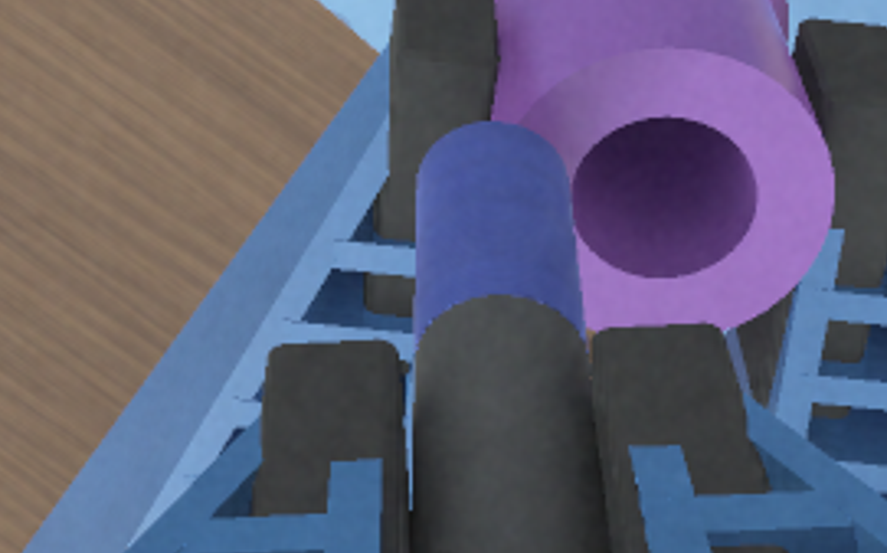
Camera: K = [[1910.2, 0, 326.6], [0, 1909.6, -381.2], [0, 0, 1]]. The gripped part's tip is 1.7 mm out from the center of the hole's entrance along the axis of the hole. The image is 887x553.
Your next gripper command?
Shift the gripped part 11.5 mm to the right and 4.1 mm away from the viewer. Then slide it straight in.

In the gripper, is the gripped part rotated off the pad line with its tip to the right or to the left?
right

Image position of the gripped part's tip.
[492, 183]

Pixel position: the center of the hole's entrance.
[663, 198]

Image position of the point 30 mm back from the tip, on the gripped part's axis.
[508, 511]

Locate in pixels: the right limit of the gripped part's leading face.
[565, 175]

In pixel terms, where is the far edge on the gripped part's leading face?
[503, 245]

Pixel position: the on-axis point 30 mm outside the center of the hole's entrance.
[737, 517]

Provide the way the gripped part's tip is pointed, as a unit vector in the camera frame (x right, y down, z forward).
[0.05, -0.31, 0.95]

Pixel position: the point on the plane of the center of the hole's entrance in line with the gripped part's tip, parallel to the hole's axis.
[491, 170]

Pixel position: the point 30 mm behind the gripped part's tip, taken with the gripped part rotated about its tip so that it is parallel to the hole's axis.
[520, 503]
